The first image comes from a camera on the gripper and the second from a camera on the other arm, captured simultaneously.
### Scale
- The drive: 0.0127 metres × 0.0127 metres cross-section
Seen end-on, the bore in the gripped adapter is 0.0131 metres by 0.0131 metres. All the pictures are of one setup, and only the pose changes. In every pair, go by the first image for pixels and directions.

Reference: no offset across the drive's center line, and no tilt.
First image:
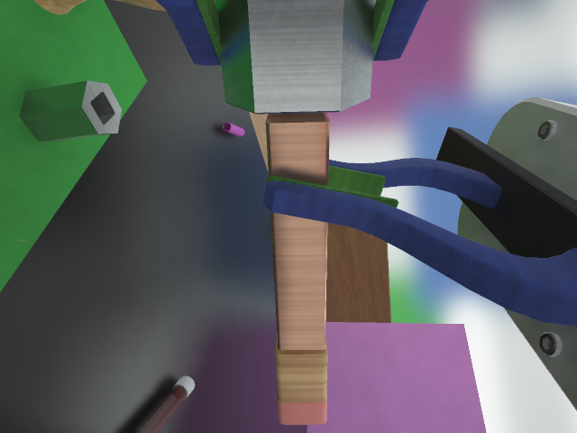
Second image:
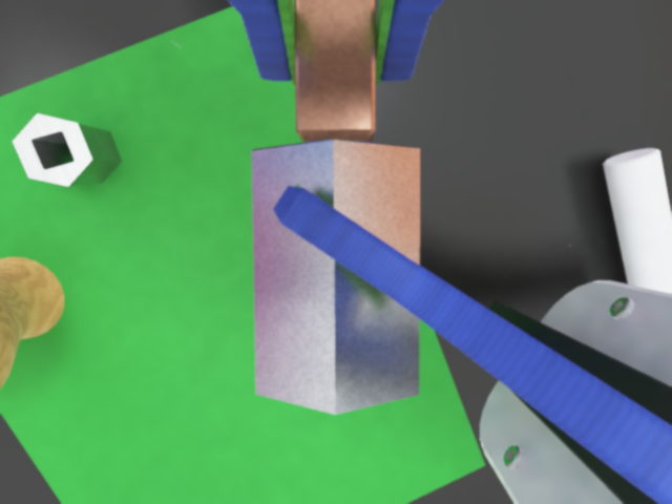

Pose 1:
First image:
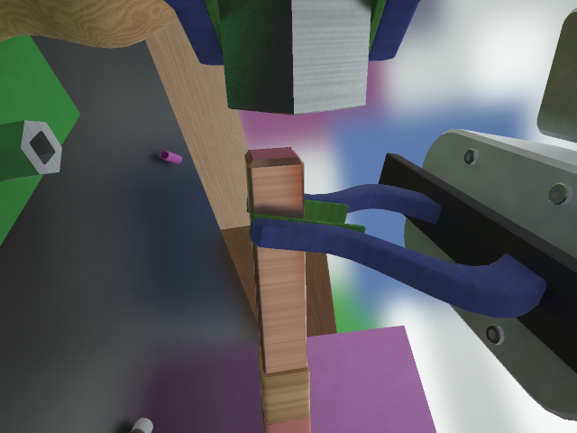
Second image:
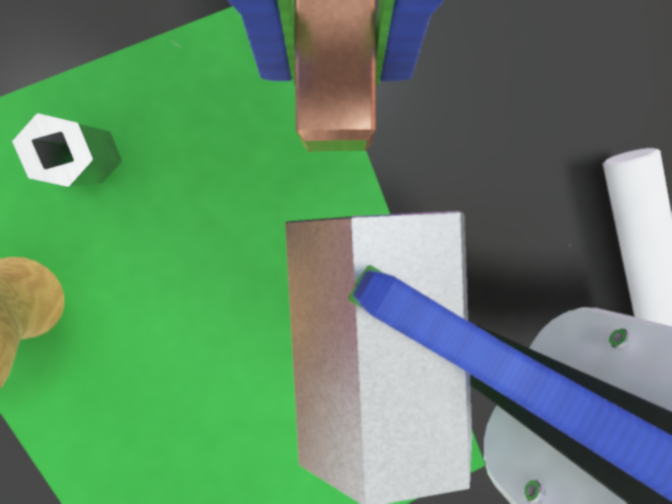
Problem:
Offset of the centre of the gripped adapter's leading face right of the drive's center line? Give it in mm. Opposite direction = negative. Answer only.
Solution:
5.8

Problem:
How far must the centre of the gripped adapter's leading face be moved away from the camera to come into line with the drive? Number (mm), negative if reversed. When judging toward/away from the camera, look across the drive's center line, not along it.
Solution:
5.9
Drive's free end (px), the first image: (272, 153)
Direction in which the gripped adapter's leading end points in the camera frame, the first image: [0.03, 0.90, 0.44]

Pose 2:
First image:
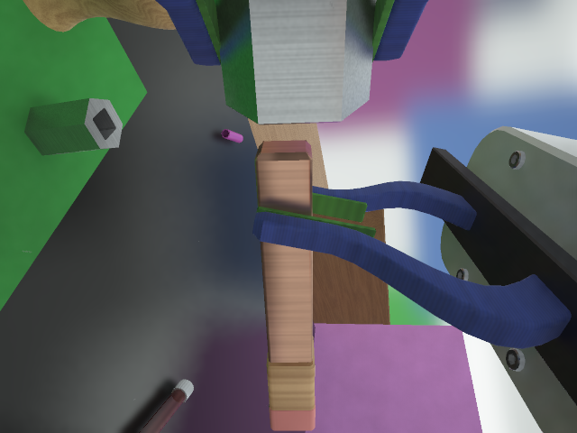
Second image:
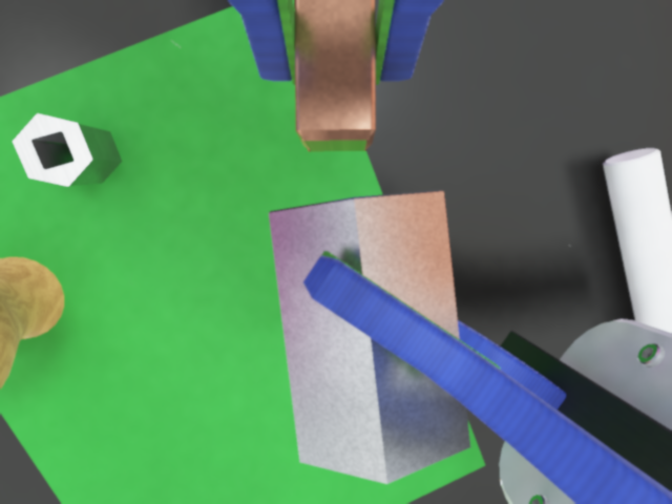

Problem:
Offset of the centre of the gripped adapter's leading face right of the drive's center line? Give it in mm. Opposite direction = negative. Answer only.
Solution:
3.2

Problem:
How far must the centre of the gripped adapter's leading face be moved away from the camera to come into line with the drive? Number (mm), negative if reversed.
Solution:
3.2
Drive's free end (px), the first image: (283, 146)
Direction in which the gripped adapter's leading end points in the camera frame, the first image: [0.03, 0.84, 0.54]
